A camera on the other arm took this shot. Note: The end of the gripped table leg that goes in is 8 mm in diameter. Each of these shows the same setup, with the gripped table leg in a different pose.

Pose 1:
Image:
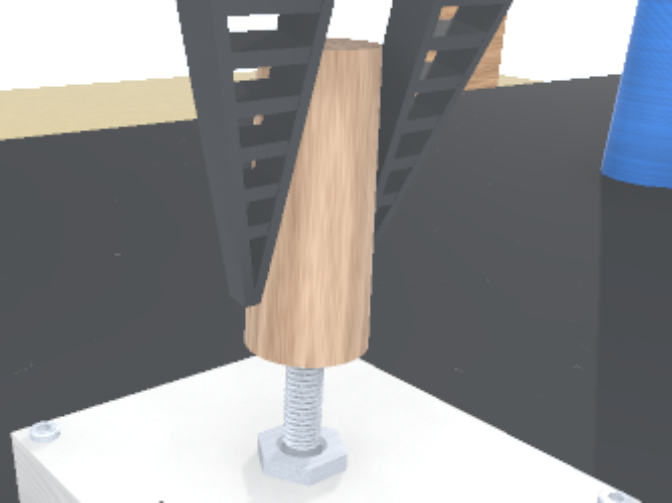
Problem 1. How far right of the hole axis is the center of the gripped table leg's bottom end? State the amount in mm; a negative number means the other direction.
0.0
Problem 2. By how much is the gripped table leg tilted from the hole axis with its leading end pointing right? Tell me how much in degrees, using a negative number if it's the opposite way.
0.0
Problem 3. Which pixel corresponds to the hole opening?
[301, 443]
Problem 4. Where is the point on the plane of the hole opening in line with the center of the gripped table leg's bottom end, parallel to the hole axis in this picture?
[301, 443]

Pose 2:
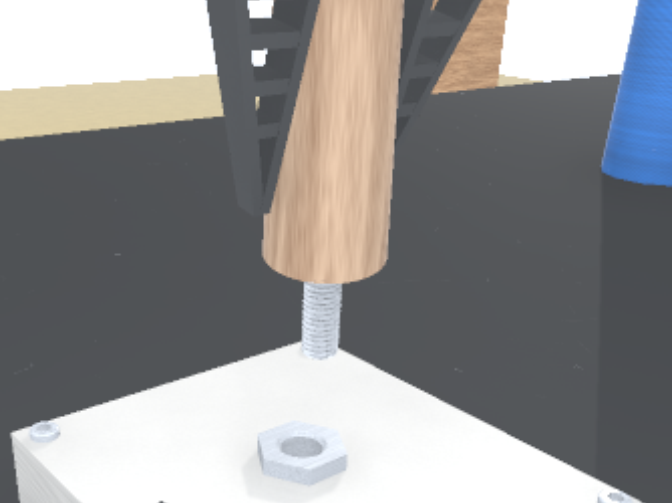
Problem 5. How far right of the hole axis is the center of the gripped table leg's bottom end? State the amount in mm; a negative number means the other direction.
+2.8
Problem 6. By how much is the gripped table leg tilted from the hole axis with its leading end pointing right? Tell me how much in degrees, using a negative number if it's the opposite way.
+0.1
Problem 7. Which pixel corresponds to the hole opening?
[301, 443]
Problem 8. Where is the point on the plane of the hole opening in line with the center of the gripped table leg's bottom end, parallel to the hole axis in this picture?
[315, 418]

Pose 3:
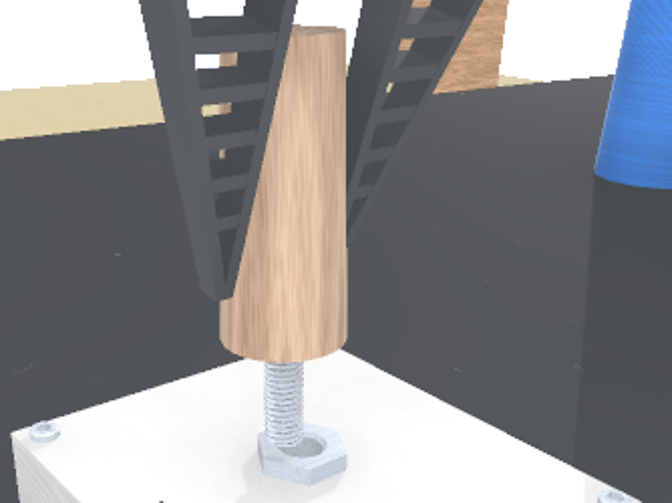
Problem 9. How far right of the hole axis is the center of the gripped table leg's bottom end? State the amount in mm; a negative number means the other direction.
-3.7
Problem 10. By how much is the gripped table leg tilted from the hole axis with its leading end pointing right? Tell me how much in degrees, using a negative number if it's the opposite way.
+2.0
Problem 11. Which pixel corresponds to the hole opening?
[301, 443]
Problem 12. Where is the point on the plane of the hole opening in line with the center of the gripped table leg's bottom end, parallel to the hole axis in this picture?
[283, 450]

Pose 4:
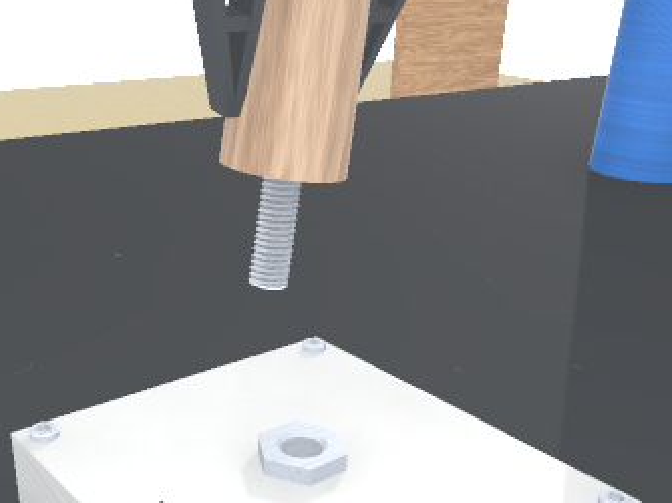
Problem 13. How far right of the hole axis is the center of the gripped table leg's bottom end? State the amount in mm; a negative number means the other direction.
-8.1
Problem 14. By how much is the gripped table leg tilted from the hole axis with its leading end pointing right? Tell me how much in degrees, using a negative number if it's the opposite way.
-6.1
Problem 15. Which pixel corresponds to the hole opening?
[301, 443]
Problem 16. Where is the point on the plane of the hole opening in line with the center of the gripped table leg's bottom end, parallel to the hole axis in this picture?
[264, 425]

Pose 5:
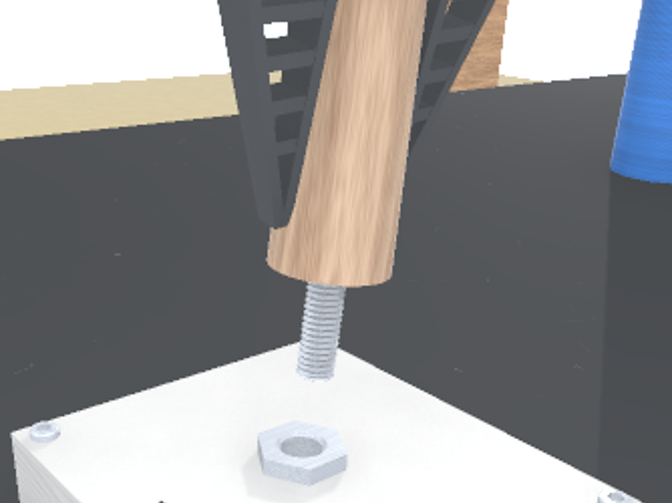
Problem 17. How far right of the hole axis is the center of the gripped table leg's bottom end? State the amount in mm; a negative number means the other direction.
+2.1
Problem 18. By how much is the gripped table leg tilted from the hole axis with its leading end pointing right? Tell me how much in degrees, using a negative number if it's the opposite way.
-4.1
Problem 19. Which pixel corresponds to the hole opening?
[301, 443]
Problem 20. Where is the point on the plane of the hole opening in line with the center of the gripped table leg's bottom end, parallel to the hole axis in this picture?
[311, 436]

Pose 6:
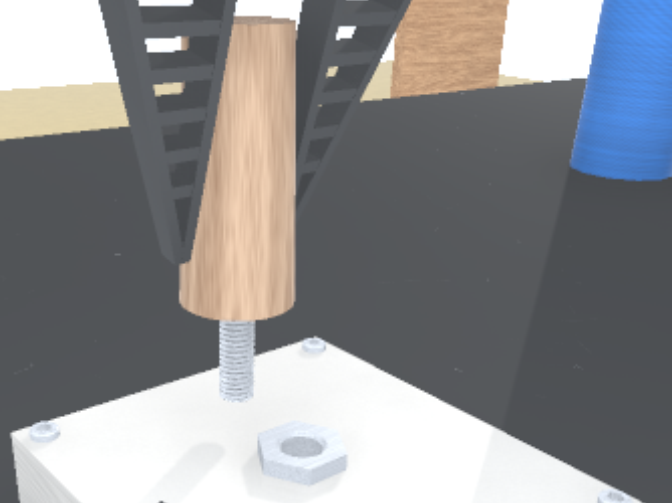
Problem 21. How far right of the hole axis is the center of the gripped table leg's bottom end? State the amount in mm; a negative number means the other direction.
-14.5
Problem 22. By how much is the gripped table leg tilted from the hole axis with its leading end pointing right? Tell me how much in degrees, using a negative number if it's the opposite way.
0.0
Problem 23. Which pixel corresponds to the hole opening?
[301, 443]
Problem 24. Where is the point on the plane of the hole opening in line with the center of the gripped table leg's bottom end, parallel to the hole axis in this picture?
[236, 406]

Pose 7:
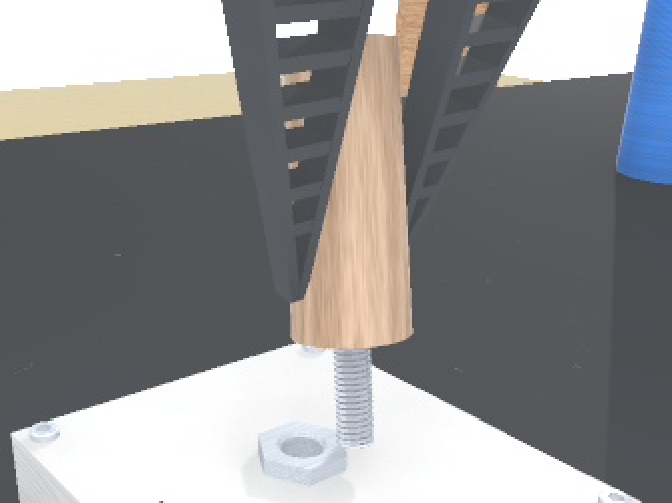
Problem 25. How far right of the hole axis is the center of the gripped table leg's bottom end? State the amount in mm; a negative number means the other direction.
+11.3
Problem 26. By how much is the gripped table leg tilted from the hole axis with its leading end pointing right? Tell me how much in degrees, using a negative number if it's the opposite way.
+5.8
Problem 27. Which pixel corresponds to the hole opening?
[301, 443]
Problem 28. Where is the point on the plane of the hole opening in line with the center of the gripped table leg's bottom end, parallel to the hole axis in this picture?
[355, 447]

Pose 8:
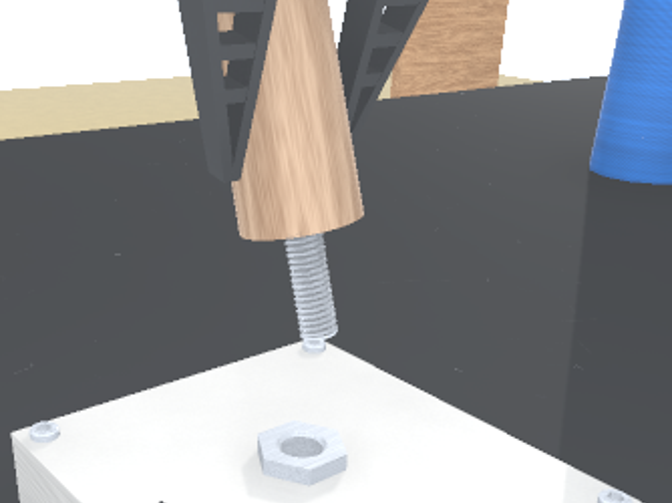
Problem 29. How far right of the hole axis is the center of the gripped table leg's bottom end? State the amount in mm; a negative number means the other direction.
+2.6
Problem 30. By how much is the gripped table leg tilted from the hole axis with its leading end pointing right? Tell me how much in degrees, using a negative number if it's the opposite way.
+11.6
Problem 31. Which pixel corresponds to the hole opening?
[301, 443]
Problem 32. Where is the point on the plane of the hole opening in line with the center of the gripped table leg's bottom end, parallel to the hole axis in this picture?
[314, 431]
